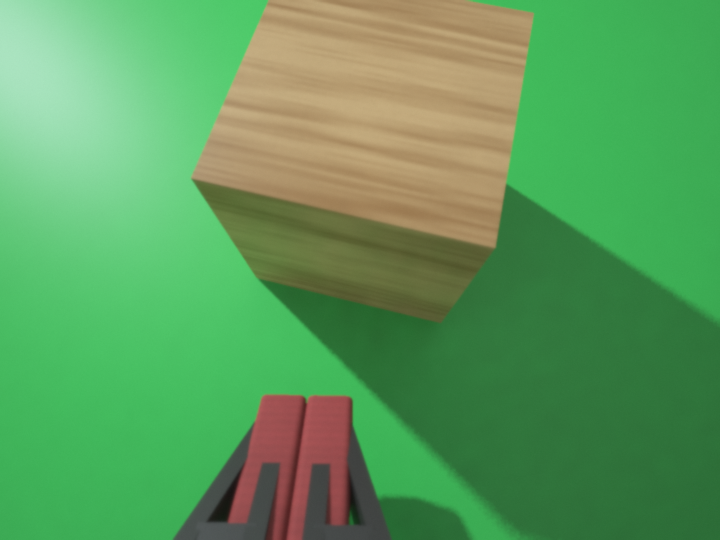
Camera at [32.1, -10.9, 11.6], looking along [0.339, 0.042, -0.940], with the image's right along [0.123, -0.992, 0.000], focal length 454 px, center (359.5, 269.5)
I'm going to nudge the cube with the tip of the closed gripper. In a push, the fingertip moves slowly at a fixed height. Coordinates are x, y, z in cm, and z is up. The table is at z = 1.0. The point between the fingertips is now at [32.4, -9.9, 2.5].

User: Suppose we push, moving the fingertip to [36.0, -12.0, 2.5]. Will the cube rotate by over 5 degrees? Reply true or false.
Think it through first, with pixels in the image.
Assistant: The push goes from [308, 411] to [433, 253].
In the image, it goes mostly up.
The center of mass is at [372, 167]. Projected to the push's height, it's at [371, 188].
The push's line passes right of the center of mass.
Pushing up, right of the center of mass, turns it counterclockwise.
Answer: true

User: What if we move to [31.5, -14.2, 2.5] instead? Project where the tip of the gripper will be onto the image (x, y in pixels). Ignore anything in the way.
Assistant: [536, 493]
